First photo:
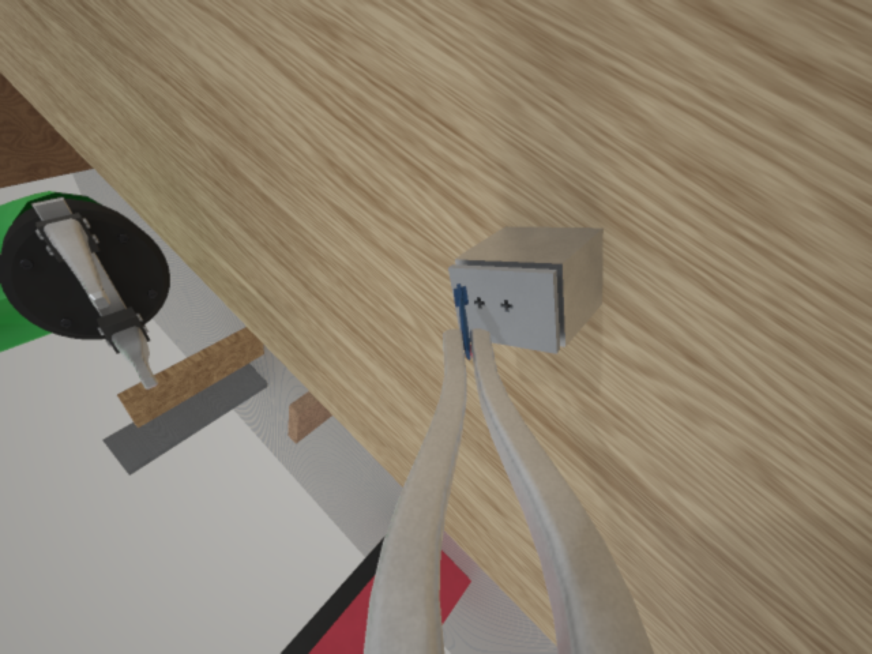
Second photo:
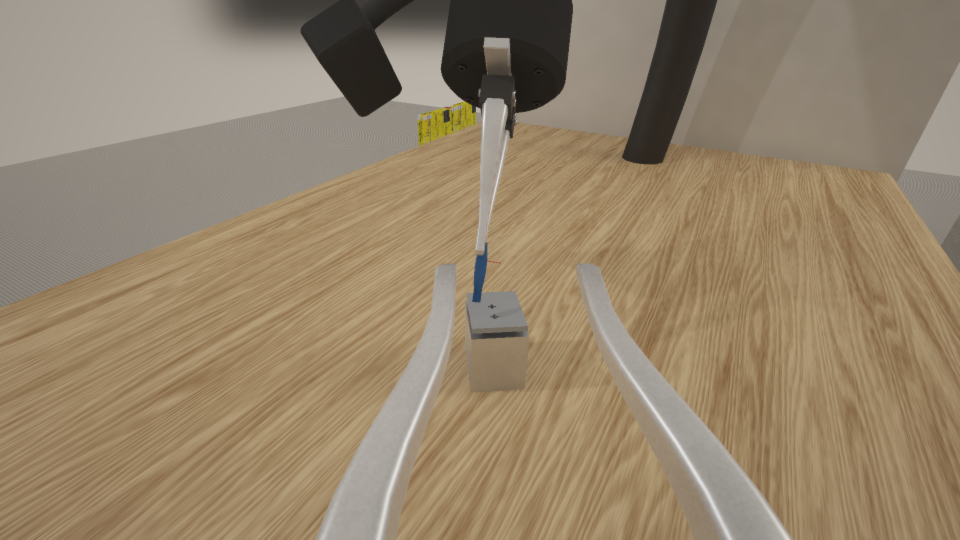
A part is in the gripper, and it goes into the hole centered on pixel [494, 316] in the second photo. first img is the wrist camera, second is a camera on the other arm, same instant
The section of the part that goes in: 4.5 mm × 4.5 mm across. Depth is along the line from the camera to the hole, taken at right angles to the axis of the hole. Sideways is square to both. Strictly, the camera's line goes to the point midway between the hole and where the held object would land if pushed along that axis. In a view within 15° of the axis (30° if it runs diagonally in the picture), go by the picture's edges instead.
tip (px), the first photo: [460, 288]
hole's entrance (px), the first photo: [479, 303]
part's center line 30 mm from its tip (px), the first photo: [466, 345]
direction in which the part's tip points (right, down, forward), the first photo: [0.00, -0.64, 0.77]
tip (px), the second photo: [476, 302]
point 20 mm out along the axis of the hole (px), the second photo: [495, 285]
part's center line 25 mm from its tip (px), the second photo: [481, 257]
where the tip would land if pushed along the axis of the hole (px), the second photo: [476, 317]
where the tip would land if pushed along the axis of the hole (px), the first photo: [474, 276]
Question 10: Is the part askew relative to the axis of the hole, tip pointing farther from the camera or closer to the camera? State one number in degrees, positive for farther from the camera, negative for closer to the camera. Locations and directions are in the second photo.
-34.3
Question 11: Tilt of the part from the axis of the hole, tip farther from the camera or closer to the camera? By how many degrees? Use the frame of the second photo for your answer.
closer, 34.3°
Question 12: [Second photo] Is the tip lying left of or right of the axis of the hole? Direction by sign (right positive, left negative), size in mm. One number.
-10.4
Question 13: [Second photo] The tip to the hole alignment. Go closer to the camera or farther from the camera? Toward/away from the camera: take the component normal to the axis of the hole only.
farther
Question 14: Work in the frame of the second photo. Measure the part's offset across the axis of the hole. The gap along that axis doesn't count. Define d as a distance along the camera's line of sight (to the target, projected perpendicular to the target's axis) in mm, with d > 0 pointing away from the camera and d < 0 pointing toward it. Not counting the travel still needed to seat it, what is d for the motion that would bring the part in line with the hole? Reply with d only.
1.8
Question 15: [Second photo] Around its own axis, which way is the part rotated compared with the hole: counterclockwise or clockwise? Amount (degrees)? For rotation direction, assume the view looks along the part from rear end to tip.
Can't tell exactly from this view: somewhere between 17.0° clockwise and 13.0° counterclockwise. I'd look again from closer, or from another side.
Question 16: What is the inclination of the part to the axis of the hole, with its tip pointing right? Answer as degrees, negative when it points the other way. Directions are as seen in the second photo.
-5.9
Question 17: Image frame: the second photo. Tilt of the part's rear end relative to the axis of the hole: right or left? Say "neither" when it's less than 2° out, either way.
right
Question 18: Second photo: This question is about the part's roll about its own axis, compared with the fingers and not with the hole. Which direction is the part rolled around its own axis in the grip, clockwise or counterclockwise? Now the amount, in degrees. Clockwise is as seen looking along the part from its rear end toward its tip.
Hard to tell from this view: probably between 0.0° and 30.0° counterclockwise. I'd look again from closer, or from another side.
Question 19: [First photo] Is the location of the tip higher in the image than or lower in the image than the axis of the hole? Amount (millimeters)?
higher, 8.4 mm
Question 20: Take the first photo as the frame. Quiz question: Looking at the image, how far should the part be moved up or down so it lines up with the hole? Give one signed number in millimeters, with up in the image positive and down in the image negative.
-8.4 mm
